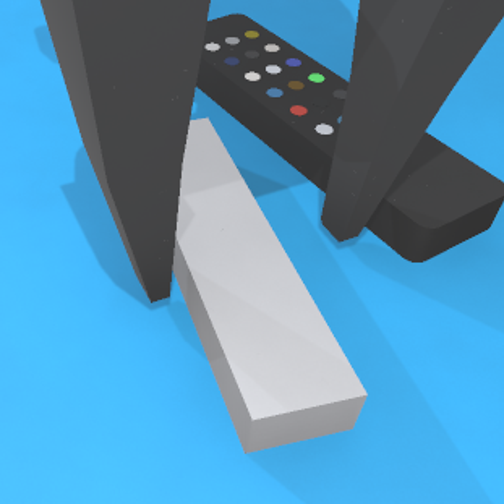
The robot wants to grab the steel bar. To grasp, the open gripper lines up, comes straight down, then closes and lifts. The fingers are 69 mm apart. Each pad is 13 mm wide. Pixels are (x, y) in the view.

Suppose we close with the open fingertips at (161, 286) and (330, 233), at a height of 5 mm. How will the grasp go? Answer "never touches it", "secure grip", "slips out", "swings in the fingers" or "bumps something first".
secure grip
